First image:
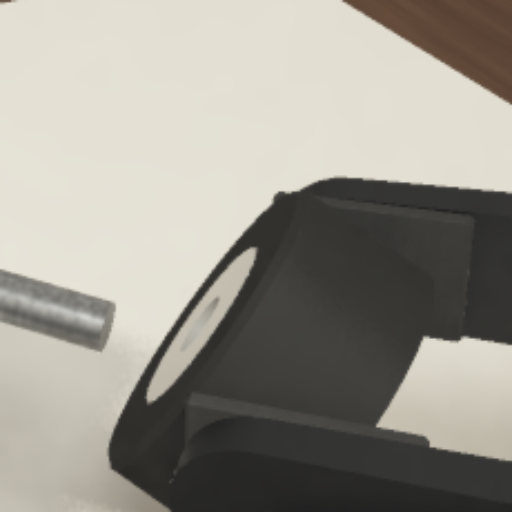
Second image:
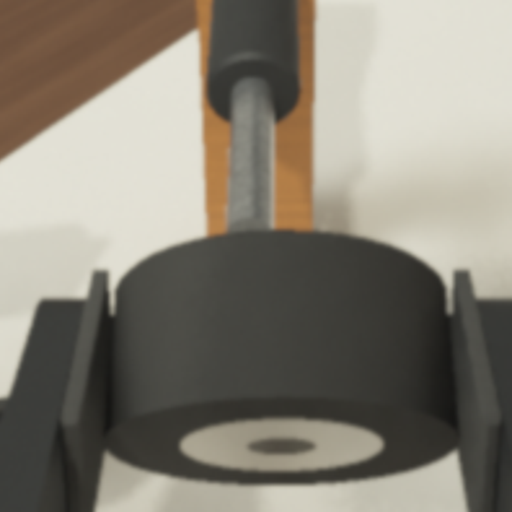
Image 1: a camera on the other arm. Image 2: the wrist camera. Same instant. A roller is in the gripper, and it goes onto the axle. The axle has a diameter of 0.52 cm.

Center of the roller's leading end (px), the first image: [199, 324]
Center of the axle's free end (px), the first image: [107, 327]
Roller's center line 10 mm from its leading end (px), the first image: [285, 382]
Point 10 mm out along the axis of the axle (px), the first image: [205, 356]
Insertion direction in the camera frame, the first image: [-0.91, -0.25, 0.32]
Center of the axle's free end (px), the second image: [249, 236]
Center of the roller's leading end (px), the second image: [280, 289]
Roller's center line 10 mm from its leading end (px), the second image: [281, 394]
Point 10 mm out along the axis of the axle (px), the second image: [248, 309]
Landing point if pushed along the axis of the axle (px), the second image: [280, 228]
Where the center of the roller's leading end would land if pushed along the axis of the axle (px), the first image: [118, 300]
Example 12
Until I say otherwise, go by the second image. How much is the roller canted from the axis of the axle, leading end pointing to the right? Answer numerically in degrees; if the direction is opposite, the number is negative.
0
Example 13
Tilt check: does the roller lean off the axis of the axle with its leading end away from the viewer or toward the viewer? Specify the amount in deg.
Toward, 24°
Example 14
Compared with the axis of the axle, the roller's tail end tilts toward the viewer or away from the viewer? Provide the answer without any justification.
Away
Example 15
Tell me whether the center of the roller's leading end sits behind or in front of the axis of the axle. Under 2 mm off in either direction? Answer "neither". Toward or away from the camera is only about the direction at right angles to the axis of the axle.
neither
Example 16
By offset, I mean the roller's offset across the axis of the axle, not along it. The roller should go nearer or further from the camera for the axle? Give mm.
Further, 1.1 mm.
